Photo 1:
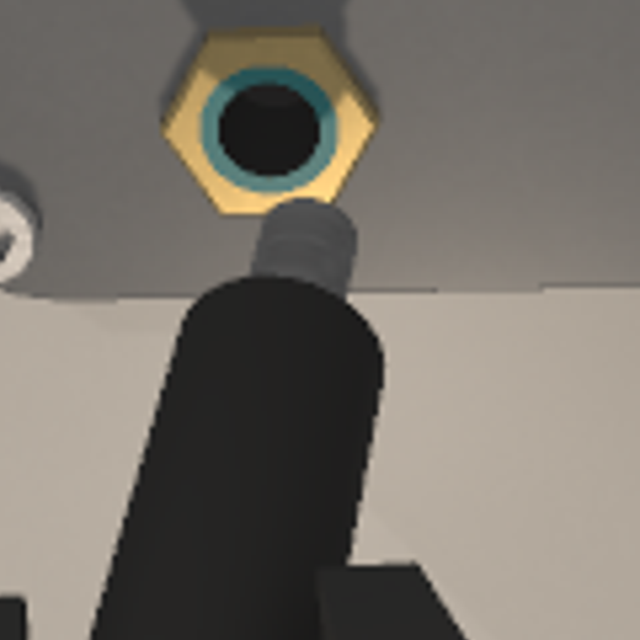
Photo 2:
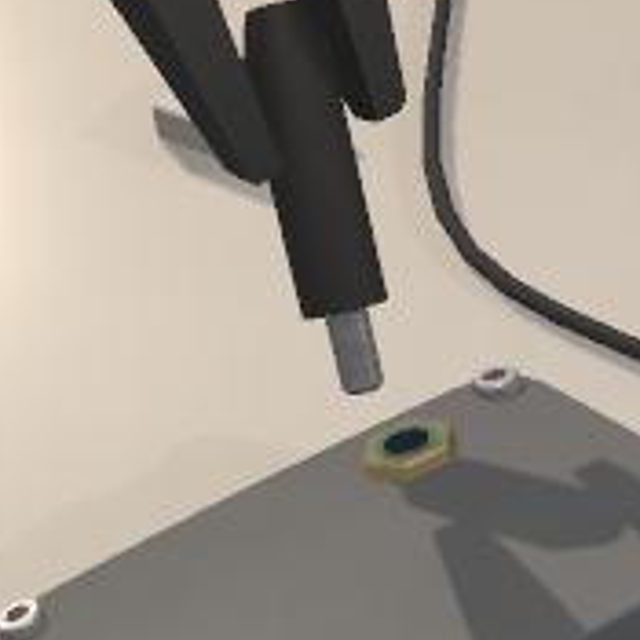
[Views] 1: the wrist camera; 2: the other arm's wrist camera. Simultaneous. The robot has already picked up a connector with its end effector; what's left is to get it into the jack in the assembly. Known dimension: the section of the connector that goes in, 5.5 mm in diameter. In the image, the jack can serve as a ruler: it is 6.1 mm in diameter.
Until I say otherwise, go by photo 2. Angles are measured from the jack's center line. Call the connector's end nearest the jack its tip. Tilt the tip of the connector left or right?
Right
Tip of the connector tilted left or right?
Left
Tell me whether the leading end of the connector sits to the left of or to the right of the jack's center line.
Left
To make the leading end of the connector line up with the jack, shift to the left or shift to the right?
Right
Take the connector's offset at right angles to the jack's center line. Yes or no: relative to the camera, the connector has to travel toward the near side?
Yes
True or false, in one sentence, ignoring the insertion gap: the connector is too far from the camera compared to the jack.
True, it is too far from the camera.
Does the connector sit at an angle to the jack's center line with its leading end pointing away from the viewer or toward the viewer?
Toward
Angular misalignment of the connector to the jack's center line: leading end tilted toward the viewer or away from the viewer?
Toward
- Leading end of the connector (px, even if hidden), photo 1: (311, 226)
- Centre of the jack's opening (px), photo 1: (268, 130)
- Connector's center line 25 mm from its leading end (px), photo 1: (234, 548)
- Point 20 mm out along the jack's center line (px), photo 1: (255, 281)
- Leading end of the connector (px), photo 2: (364, 391)
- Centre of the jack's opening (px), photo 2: (406, 440)
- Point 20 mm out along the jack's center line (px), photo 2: (365, 303)
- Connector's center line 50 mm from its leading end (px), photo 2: (274, 12)
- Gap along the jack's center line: 7.7 mm
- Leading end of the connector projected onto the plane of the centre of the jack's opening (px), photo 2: (380, 442)
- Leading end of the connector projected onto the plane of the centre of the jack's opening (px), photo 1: (314, 171)
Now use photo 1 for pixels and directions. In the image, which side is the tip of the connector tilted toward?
Right
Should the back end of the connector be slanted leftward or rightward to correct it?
It should be slanted rightward.
